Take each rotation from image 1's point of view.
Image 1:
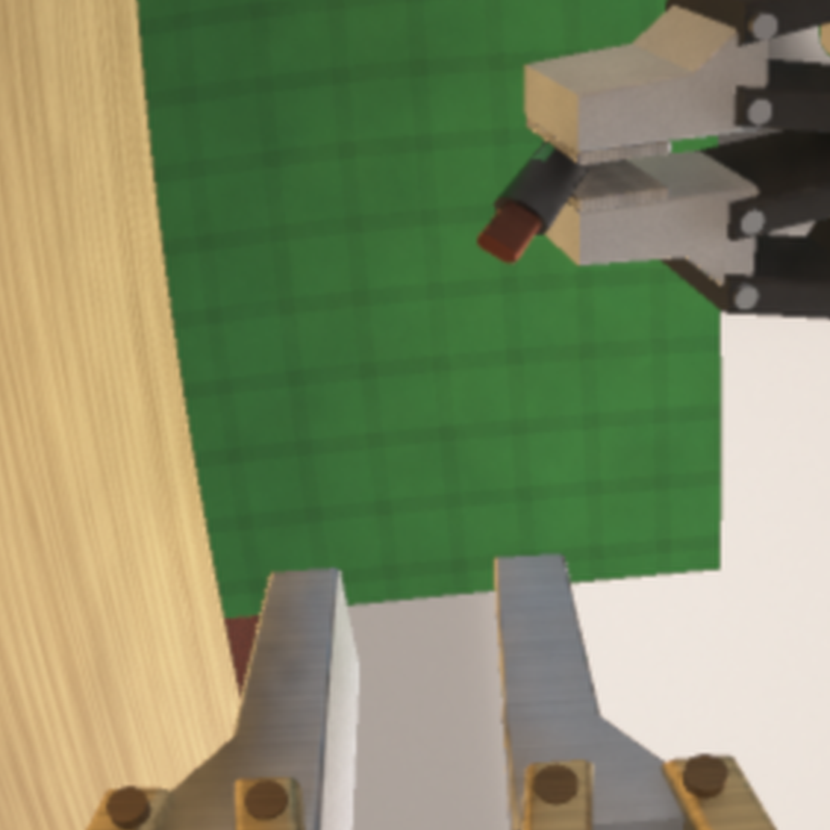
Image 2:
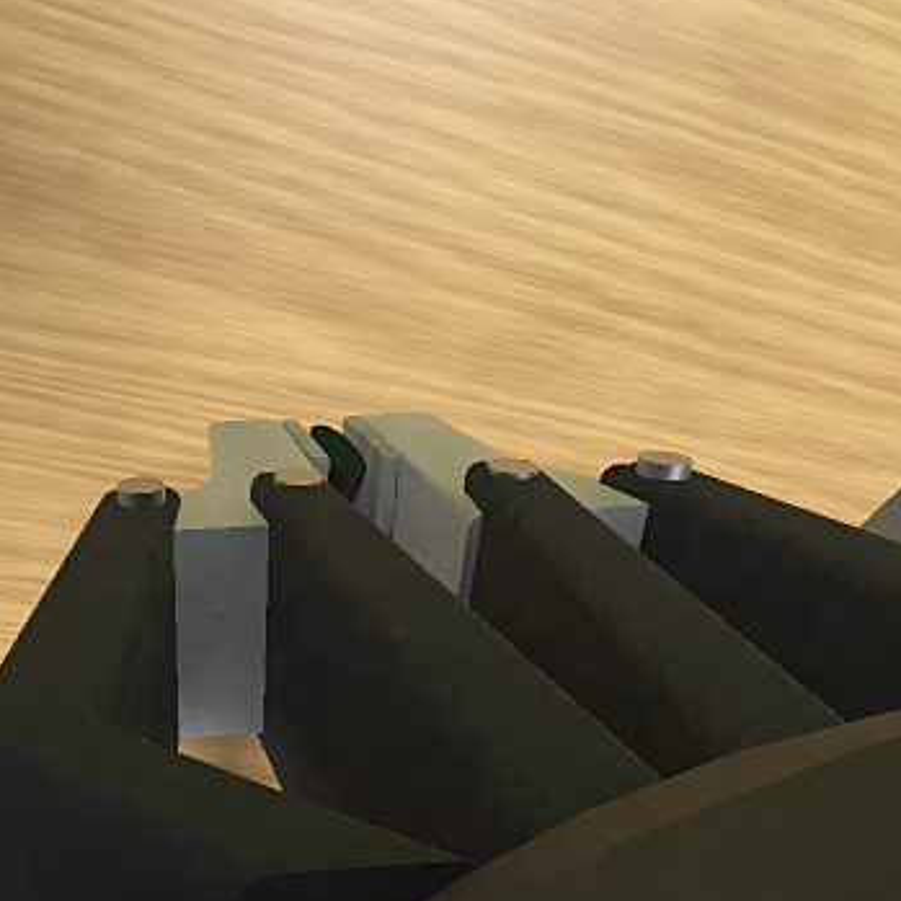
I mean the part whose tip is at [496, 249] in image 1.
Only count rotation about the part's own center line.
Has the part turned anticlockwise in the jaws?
no
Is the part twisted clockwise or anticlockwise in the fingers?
clockwise
